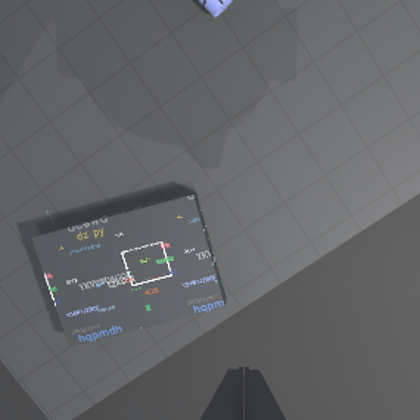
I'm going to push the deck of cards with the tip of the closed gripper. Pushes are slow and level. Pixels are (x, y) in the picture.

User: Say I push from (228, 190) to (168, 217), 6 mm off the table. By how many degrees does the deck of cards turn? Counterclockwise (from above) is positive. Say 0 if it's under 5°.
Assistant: 7
